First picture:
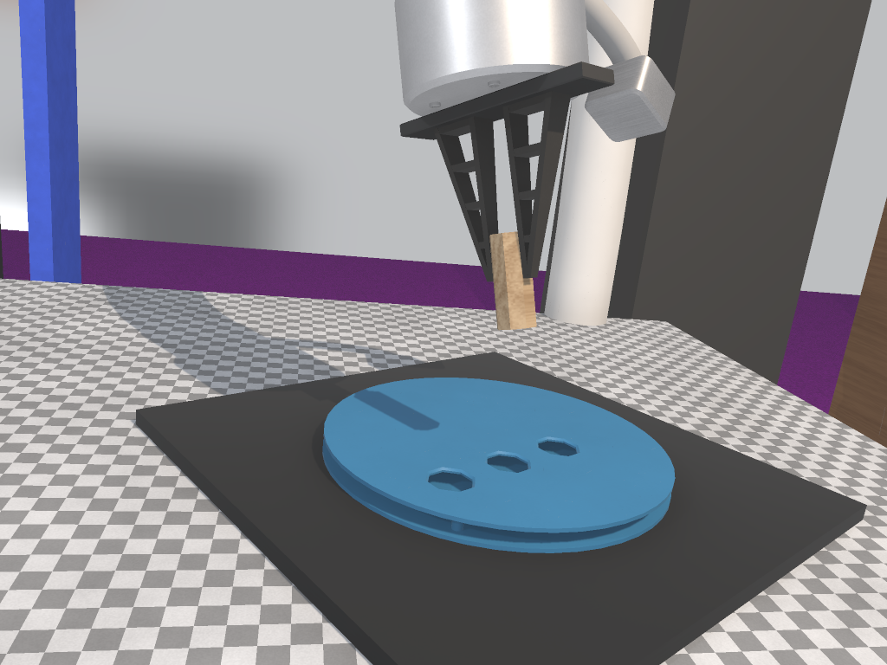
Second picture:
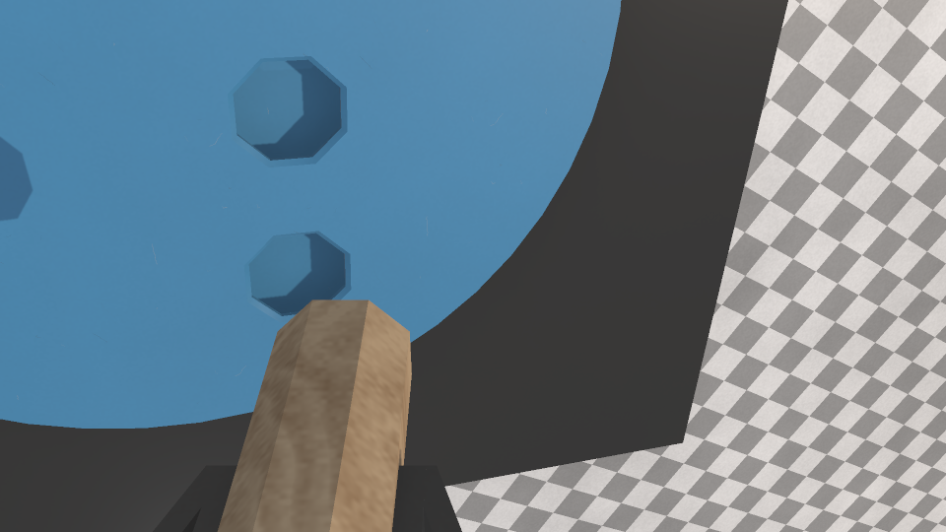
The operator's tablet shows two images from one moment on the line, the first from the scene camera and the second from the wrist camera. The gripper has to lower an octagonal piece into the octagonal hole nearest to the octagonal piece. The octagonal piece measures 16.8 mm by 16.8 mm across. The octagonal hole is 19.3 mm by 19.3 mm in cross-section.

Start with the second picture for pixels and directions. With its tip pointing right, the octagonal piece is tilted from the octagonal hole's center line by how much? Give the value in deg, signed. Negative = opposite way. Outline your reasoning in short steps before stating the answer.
Tip at (345, 353)
20 mm back along its center line: (324, 465)
If it were straight, that would be at (377, 461)
The difference has a component of 51.8 px left
At about 9.17 px/mm, that's 51.8 / 9.17 = 5.6 mm
Its back end leans asin(5.6 / 20) = 16° that way, so its tip points right
Answer: +16
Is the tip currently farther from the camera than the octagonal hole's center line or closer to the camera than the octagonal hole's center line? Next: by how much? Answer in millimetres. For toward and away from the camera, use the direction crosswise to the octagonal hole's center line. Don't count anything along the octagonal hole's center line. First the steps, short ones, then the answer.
The second picture: tip at (345, 353), octagonal hole at (289, 113)
The first picture: tip at (516, 328), octagonal hole at (507, 461)
Let g be the gap along the axis, d the offset away from the second picture's camera, and s the offset to the right in the second picture
s ≈ -2.4 mm
In the second picture it looks 31.0 mm out along the axis: 0.4 g + 0.92 d + 0.02 s = 31.0
In the first picture it looks 58.1 mm out along the axis: 0.91 g - 0.37 d - 0.2 s = 58.1
Solving: g = 65.5 mm, d = 5.3 mm
Answer: farther, 5.3 mm
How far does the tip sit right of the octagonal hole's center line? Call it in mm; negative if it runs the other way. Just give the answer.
-2.4
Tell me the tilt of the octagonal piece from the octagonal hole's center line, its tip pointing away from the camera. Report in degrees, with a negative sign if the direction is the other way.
+3
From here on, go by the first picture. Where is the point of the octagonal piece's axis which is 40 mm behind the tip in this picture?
(509, 237)
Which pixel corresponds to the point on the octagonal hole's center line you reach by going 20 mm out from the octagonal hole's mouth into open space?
(513, 422)
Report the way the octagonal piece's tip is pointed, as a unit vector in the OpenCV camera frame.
[0.09, 0.99, 0.06]
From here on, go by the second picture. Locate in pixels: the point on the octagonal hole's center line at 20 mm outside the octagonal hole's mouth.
(304, 160)
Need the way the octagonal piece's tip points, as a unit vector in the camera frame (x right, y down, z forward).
[0.00, -0.54, 0.84]
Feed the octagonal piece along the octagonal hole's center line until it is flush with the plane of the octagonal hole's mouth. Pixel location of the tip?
(284, 141)
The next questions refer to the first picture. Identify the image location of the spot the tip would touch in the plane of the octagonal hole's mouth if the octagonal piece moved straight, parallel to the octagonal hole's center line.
(497, 462)
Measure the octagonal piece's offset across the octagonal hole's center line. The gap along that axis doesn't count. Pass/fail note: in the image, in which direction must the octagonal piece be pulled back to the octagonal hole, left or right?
Right
